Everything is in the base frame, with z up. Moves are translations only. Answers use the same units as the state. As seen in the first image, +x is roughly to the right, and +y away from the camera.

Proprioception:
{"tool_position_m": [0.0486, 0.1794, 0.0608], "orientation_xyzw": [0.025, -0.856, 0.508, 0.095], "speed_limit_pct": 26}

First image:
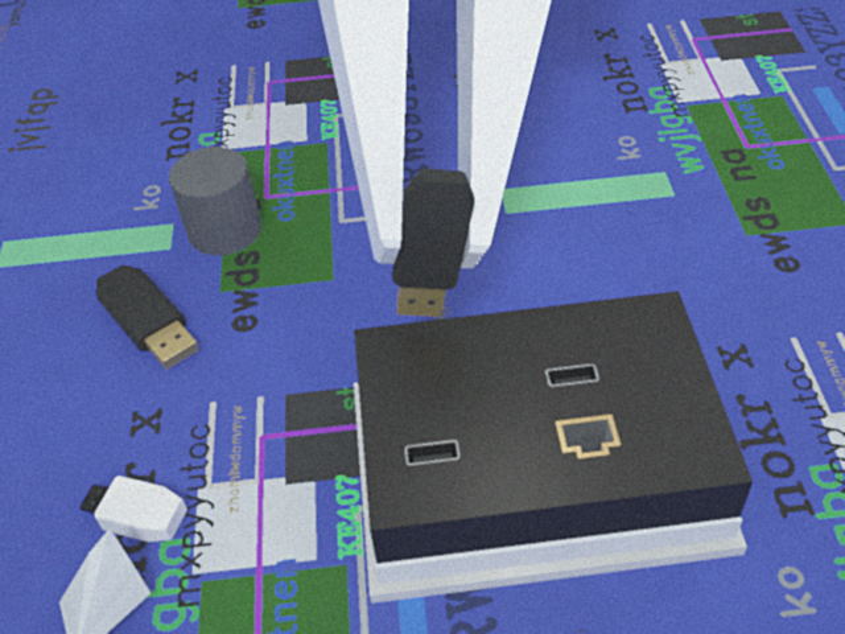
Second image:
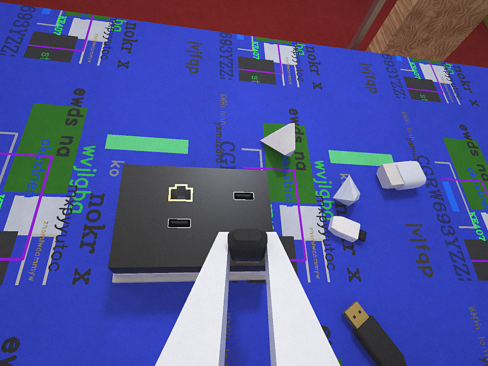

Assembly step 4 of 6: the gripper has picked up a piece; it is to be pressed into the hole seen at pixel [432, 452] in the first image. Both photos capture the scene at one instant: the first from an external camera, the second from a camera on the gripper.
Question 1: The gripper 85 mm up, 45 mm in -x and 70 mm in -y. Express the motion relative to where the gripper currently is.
[-0.0450, -0.0700, 0.0850]

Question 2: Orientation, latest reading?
[0.025, -0.856, 0.508, 0.095]

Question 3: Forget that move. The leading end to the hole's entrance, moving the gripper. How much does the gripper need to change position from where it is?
[-0.0013, -0.0412, -0.0070]
